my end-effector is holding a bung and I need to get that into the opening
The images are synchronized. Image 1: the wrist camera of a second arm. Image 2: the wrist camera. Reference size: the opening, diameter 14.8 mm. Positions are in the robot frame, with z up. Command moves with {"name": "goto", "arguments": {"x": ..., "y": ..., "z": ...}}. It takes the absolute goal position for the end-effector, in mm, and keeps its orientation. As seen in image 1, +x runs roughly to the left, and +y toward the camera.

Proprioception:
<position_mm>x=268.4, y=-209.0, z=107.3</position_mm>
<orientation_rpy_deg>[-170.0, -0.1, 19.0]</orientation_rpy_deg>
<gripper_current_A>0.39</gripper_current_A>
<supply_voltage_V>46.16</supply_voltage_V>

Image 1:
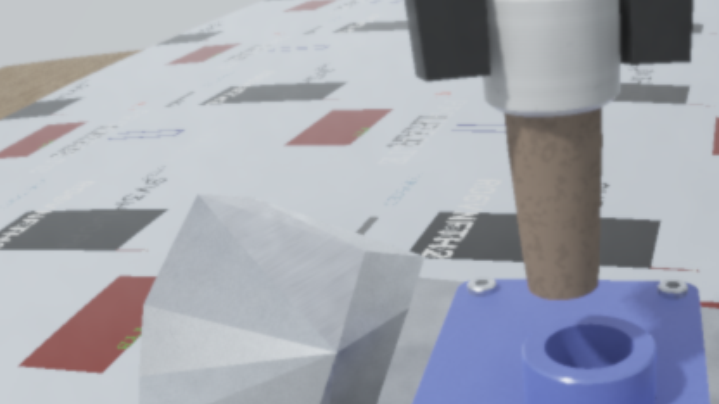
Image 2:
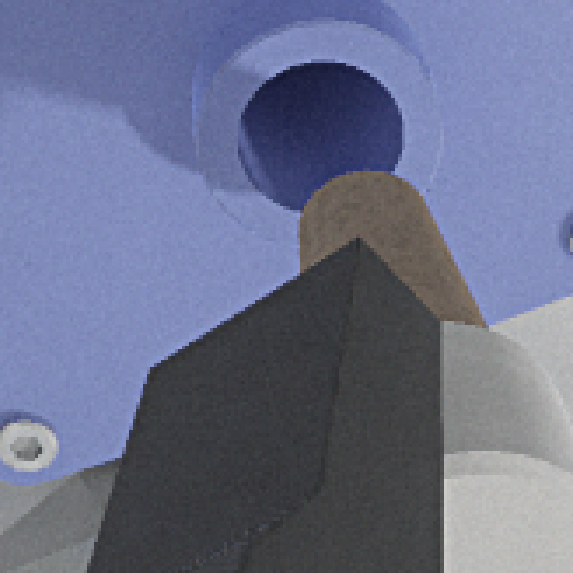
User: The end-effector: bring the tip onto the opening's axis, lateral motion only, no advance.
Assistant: {"name": "goto", "arguments": {"x": 264.6, "y": -210.4, "z": 107.3}}
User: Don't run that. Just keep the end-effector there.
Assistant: {"name": "goto", "arguments": {"x": 268.4, "y": -209.0, "z": 107.3}}
